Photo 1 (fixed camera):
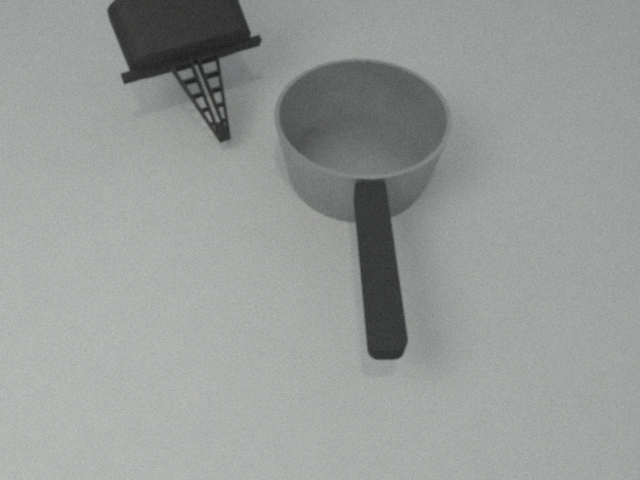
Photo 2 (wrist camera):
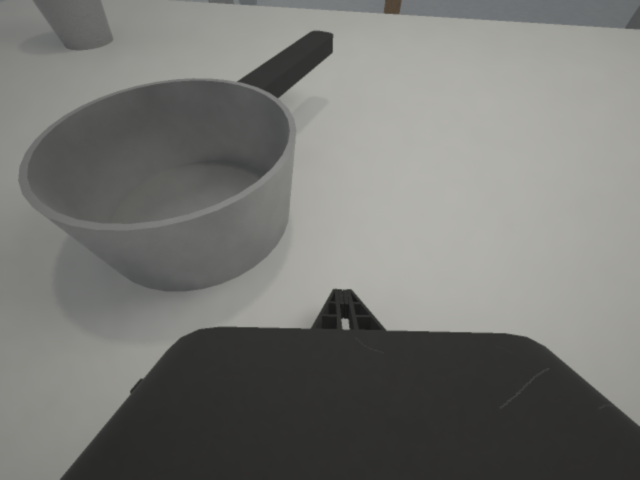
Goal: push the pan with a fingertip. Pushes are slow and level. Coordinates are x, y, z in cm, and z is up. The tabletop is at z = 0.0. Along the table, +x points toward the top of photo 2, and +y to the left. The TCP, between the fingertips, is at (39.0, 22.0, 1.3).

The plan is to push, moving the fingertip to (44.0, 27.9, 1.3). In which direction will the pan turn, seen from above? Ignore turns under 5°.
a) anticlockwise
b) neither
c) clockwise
b
